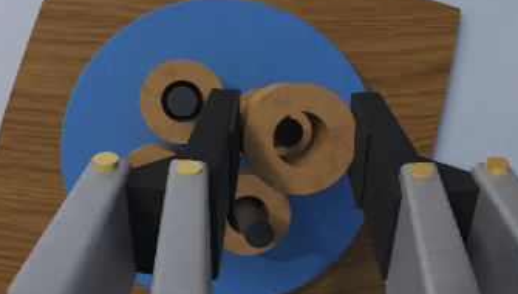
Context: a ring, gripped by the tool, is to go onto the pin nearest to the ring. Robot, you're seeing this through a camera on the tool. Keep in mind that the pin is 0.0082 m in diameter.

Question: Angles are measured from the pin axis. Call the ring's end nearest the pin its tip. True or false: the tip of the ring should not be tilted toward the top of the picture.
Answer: True
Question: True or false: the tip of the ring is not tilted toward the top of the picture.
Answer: False
